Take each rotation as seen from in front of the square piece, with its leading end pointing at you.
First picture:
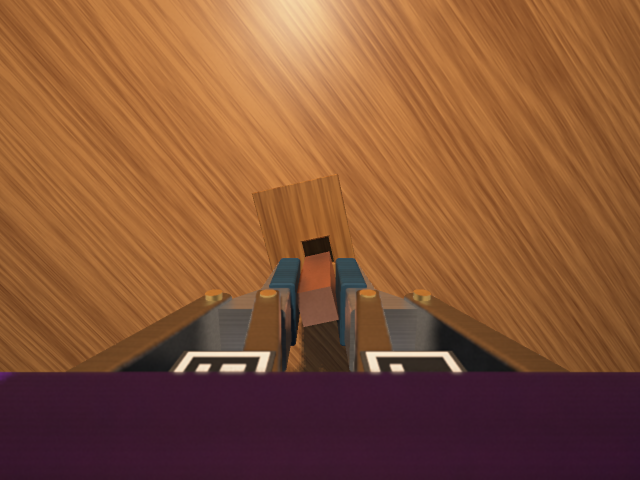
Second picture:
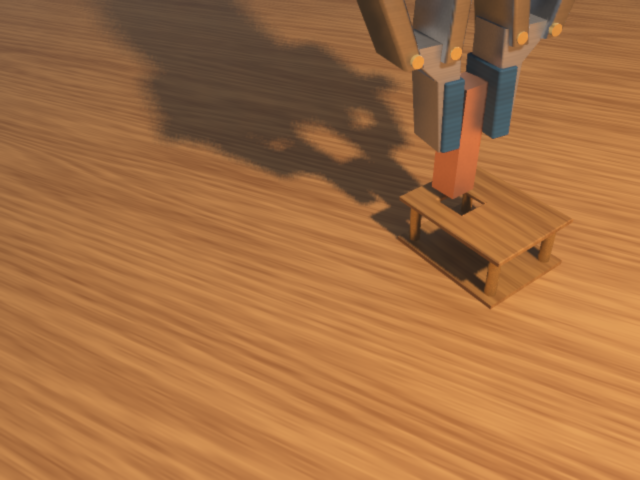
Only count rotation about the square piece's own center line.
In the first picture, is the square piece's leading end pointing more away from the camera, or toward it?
away

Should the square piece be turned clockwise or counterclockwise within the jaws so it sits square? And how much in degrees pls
counterclockwise, 13°

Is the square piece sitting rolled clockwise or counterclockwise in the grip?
clockwise
